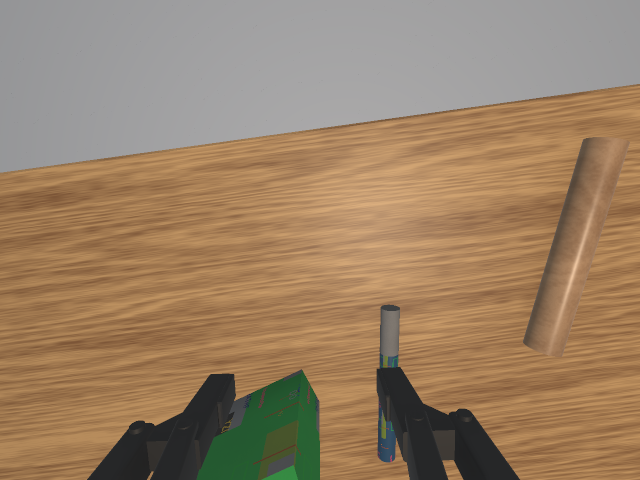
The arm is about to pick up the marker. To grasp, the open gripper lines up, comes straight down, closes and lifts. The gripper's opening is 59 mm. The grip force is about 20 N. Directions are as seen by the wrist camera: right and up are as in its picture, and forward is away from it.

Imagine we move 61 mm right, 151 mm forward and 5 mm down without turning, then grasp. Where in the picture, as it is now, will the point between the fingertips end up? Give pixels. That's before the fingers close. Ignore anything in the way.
(384, 315)

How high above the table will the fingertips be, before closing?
7 mm

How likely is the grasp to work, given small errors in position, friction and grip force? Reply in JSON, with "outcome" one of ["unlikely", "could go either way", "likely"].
{"outcome": "likely"}
